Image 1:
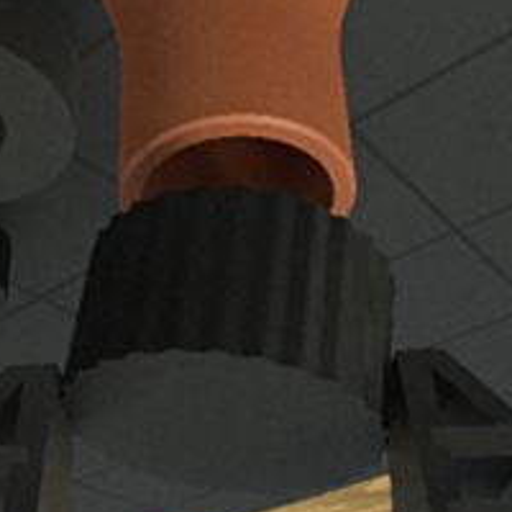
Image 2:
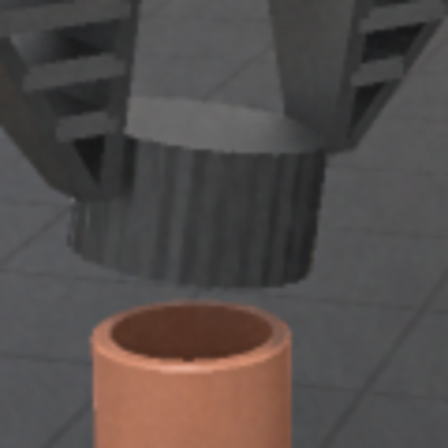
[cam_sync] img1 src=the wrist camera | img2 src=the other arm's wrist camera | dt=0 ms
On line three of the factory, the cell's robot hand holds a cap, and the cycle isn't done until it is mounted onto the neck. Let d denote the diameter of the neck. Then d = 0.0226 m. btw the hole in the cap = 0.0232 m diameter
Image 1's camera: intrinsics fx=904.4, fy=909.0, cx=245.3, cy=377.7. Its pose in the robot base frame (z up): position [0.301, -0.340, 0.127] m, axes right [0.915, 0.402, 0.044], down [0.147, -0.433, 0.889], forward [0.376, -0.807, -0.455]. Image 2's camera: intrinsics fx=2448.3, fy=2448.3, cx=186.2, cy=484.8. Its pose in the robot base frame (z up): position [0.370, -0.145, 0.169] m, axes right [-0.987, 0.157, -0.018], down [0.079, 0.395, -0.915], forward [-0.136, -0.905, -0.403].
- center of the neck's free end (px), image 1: [237, 203]
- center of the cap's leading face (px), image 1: [242, 284]
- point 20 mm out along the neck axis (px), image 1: [247, 391]
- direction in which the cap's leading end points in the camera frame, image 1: [0.11, -0.88, 0.46]
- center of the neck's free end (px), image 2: [191, 332]
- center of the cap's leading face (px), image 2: [189, 255]
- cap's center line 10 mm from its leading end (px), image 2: [200, 167]
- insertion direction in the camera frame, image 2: [0.02, 0.92, 0.40]
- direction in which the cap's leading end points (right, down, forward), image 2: [-0.12, 0.94, 0.33]
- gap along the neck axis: 9.2 mm
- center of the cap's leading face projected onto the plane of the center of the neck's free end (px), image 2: [190, 332]
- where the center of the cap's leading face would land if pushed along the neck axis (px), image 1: [238, 203]

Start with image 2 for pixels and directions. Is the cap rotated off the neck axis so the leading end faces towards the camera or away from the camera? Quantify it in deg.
towards, 4°

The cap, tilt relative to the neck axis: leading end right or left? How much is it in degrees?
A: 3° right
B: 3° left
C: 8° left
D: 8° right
C

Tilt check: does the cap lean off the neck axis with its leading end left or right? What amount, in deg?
left, 8°
